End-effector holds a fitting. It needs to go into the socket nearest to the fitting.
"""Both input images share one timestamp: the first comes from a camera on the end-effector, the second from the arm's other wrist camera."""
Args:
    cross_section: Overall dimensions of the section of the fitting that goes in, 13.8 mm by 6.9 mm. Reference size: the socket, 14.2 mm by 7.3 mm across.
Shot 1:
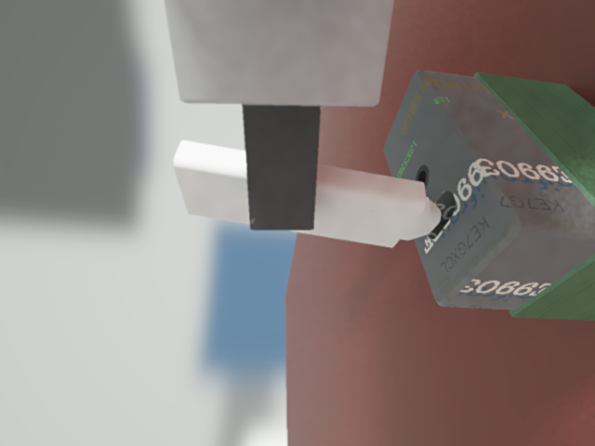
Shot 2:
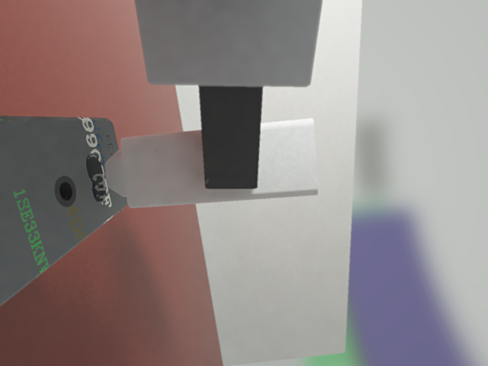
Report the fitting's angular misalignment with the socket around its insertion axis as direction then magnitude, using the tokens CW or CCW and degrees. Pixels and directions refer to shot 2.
CW 10
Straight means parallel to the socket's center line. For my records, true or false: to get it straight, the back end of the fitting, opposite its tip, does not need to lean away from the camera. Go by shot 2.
False
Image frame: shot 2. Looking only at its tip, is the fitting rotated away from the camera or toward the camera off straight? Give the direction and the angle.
Away from the camera, 7°
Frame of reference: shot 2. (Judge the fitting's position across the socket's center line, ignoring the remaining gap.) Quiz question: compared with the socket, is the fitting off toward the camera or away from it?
Away from it
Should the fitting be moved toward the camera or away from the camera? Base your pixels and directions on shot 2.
toward the camera
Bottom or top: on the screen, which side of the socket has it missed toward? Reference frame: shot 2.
top
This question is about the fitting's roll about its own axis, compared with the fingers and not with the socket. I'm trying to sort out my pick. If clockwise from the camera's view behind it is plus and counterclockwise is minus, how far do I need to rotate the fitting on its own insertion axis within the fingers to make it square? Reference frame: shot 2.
-27°
